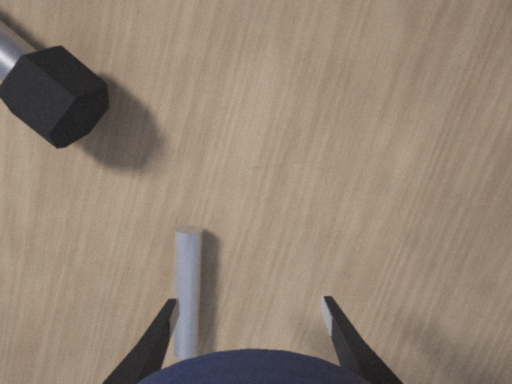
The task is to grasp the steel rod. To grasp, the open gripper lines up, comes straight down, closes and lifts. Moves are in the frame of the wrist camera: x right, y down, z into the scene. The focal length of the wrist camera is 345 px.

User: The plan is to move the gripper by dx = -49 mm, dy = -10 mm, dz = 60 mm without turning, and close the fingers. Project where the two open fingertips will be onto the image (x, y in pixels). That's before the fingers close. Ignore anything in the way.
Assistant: [122, 258] and [225, 257]

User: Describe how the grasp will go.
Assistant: It's held firmly, and lifts cleanly.

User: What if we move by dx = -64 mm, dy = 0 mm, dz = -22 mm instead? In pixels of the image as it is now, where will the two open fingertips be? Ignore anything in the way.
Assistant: [1, 323] and [167, 321]

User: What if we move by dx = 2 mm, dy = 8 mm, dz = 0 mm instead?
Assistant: [184, 323] and [326, 321]

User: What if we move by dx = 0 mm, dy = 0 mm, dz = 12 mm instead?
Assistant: [184, 297] and [316, 295]

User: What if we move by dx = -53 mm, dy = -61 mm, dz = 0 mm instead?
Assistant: [62, 170] and [204, 169]

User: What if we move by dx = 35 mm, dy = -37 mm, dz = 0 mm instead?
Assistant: [257, 222] and [398, 221]

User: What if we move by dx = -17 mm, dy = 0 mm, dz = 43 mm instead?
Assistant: [166, 280] and [277, 279]

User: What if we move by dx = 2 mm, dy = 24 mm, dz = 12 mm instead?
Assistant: [188, 346] and [319, 344]

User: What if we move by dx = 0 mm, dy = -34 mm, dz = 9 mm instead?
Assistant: [183, 227] and [317, 225]
